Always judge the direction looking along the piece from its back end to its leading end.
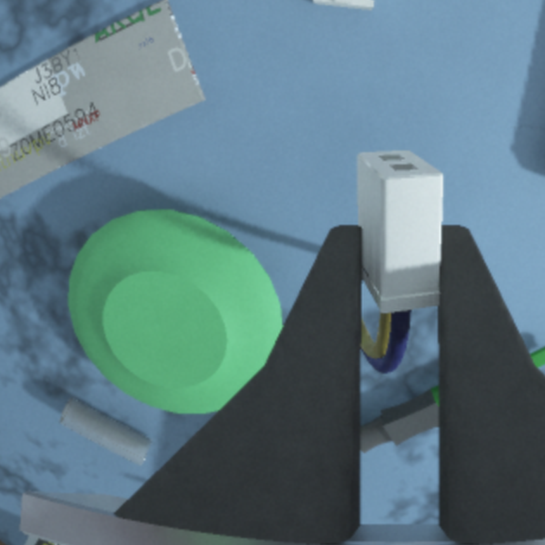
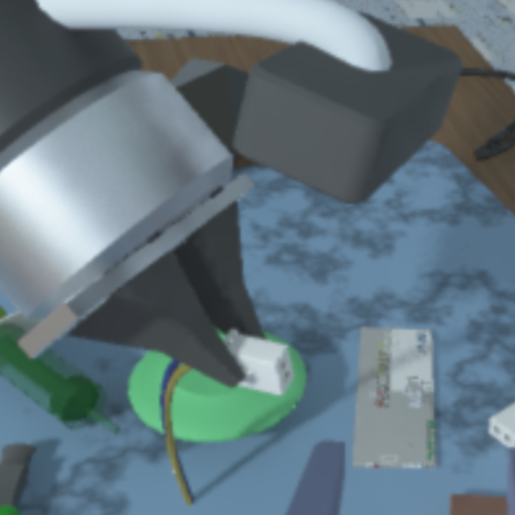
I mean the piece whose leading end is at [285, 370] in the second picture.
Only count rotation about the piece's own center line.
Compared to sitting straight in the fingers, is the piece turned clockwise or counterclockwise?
Clockwise
